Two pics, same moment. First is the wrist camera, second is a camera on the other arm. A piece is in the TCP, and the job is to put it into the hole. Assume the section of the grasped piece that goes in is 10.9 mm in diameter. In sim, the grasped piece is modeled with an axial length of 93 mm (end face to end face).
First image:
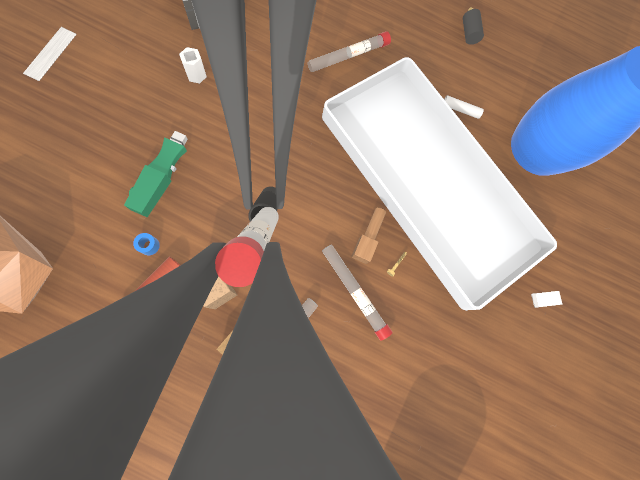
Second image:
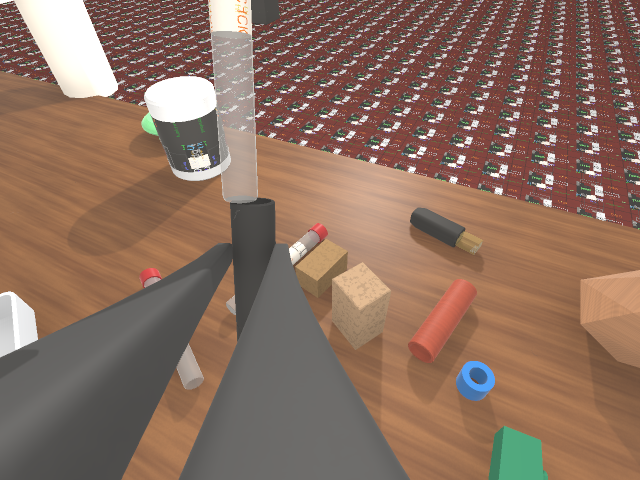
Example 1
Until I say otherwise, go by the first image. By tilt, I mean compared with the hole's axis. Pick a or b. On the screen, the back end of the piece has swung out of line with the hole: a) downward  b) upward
b
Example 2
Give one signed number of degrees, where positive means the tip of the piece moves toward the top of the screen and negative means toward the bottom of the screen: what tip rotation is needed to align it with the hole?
4.5
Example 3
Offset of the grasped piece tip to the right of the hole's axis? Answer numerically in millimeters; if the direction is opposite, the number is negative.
3.8
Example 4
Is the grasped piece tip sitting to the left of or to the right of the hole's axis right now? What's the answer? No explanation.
Right
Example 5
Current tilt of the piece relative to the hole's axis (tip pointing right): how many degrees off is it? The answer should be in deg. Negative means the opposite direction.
0.2
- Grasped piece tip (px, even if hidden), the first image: [268, 216]
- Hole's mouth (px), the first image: [261, 216]
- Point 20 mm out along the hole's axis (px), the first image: [257, 225]
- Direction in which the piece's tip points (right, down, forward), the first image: [-0.05, -0.21, 0.98]
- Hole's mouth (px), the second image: [252, 201]
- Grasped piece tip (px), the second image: [240, 199]
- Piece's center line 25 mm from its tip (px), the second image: [236, 116]
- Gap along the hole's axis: 0.5 mm
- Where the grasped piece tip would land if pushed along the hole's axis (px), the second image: [240, 200]
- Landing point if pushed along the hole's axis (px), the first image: [268, 216]
